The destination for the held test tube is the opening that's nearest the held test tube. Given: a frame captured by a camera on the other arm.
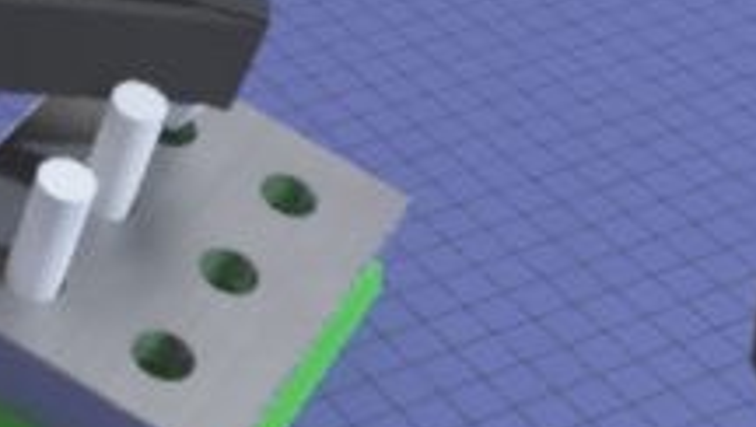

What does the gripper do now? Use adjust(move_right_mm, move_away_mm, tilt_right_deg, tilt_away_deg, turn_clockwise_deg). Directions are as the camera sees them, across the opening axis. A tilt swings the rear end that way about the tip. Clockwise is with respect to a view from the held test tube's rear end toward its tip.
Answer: adjust(-0.3, -0.1, -2, -1, 0)
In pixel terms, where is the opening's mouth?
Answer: x=168, y=125
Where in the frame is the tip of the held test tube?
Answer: x=170, y=125
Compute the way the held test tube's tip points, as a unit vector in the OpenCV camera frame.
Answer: [-0.28, 0.66, 0.70]
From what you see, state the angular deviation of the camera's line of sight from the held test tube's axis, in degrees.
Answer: 52
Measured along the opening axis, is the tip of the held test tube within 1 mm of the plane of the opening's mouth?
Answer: yes
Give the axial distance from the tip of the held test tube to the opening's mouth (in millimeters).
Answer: 0.2
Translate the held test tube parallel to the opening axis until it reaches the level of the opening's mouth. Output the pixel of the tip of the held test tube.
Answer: x=170, y=126
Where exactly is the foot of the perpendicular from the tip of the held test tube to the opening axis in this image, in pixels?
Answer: x=169, y=125
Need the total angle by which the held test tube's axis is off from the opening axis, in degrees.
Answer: 2
